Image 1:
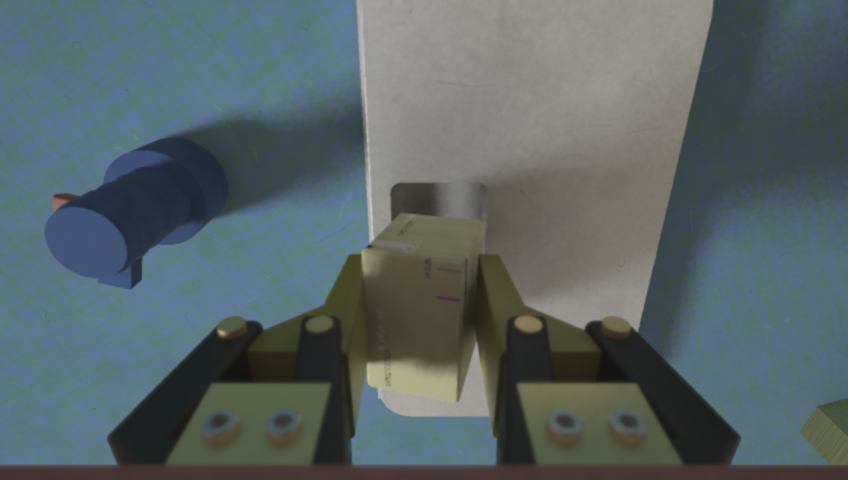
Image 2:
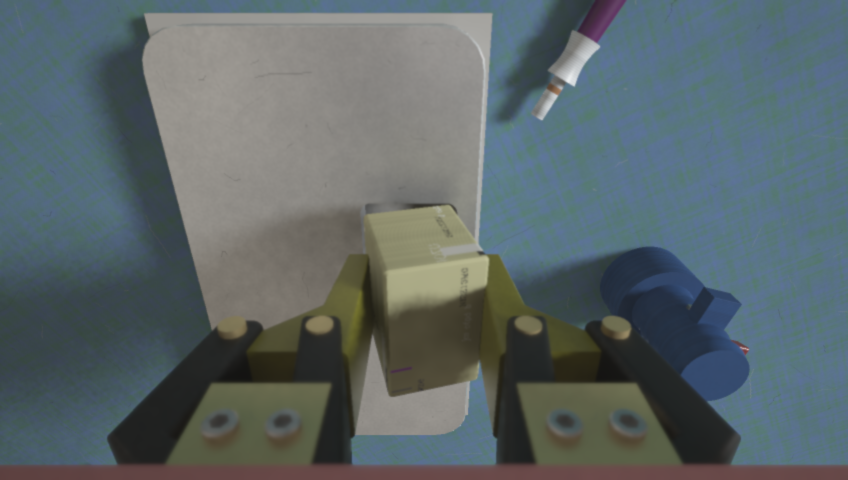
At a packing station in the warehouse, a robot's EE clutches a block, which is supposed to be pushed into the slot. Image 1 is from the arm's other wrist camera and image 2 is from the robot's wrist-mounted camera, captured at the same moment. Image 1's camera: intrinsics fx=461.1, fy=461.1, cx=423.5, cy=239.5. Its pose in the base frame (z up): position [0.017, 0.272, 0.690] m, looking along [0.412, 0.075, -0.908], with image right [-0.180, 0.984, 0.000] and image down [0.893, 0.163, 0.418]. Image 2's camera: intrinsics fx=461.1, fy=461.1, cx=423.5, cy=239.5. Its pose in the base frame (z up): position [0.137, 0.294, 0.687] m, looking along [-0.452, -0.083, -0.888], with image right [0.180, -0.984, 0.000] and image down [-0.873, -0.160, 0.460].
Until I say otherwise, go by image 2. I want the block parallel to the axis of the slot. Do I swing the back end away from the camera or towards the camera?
Towards
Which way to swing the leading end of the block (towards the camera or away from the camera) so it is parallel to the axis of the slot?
Away
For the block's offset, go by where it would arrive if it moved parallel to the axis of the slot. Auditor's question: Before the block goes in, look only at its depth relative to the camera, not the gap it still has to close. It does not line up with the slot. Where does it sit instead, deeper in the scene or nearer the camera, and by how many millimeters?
Nearer the camera, 4 mm
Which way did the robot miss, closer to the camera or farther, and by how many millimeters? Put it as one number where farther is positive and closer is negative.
-4 mm
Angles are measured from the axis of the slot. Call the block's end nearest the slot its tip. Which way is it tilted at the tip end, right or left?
left
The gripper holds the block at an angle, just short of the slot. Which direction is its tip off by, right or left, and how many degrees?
Left, 15 degrees
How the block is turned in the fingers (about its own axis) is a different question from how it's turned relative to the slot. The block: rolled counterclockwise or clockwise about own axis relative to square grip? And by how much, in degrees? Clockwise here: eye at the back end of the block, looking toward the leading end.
0°
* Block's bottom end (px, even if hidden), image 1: (439, 278)
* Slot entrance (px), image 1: (438, 250)
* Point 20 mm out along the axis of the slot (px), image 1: (440, 287)
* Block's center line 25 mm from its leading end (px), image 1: (412, 329)
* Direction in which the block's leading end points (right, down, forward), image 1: [0.26, -0.36, 0.90]
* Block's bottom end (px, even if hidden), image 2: (408, 268)
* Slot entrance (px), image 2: (409, 267)
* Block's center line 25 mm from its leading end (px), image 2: (435, 331)
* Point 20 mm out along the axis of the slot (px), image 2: (407, 309)
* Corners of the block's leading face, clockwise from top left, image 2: (365, 215), (448, 206), (444, 313), (372, 325)
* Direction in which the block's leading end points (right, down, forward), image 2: [-0.26, -0.49, 0.83]
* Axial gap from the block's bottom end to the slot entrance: 8 mm
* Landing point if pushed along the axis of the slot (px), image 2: (409, 253)
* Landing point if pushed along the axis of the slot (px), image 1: (438, 264)
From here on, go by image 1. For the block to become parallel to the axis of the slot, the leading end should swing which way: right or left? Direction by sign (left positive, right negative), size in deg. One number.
15
